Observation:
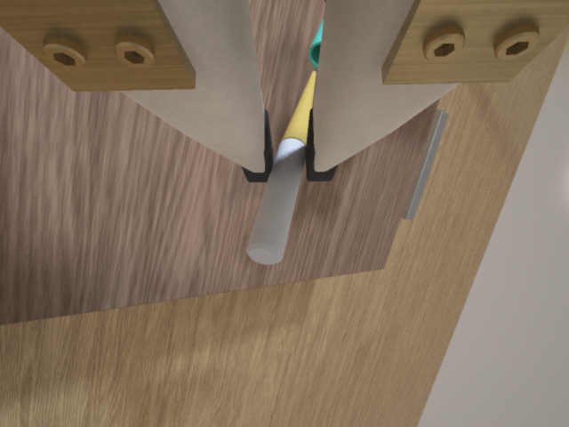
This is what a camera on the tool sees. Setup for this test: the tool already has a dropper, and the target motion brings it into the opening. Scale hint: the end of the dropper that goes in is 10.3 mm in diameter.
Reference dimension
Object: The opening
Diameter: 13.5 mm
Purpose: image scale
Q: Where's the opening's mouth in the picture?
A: [323, 56]
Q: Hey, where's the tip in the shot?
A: [314, 73]
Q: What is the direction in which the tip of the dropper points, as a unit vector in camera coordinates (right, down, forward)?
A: [0.20, -0.78, 0.60]
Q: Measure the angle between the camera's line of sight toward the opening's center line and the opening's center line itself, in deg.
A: 34.7 degrees
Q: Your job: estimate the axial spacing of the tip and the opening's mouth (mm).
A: 20.4 mm
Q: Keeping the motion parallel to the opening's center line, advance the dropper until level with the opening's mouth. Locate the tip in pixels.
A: [324, 48]
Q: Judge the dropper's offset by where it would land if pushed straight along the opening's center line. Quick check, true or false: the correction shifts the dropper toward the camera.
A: False
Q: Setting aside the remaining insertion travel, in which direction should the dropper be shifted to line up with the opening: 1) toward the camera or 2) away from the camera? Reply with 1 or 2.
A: 2
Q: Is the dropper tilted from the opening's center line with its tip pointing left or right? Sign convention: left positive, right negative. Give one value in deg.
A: 3.7
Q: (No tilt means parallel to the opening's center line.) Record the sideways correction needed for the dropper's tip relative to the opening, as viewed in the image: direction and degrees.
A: Right, 3.7°
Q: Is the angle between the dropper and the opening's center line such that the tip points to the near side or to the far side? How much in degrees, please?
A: Far side, 8.5 degrees
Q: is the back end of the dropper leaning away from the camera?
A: no
